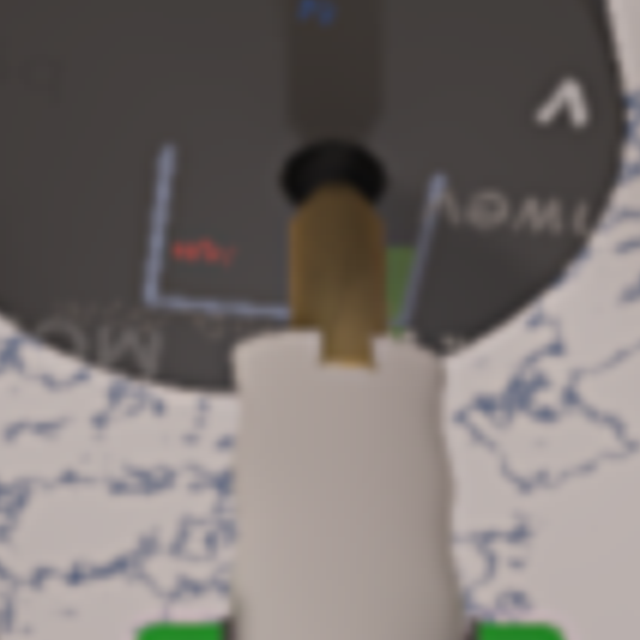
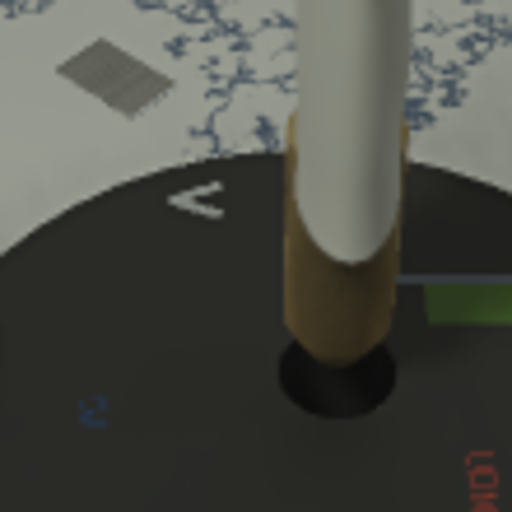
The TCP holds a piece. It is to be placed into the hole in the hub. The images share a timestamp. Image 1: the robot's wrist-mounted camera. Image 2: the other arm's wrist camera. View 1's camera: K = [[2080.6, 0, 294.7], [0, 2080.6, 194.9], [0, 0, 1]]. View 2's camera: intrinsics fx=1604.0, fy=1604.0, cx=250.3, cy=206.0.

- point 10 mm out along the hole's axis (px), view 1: [335, 275]
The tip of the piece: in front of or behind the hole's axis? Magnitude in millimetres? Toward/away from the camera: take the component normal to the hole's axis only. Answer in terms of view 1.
in front, 0.1 mm
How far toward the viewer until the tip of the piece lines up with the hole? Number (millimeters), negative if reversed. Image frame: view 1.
-0.1
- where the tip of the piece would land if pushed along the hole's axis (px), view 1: [334, 180]
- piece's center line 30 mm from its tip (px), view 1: [344, 522]
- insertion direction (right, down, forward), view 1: [0.00, -0.68, 0.73]
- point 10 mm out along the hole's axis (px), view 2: [343, 268]
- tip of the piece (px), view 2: [337, 345]
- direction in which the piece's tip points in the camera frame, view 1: [-0.01, -0.68, 0.73]
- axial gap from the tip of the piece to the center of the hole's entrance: 2.3 mm
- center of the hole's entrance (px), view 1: [333, 181]
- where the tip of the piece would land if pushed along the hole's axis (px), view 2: [335, 367]
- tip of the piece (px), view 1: [335, 201]
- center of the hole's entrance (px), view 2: [337, 369]
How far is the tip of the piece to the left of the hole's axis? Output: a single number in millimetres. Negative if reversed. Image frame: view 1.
-0.1
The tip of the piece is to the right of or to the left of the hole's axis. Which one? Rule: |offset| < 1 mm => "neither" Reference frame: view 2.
neither
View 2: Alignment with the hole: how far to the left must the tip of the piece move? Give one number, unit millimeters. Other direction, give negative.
-0.1
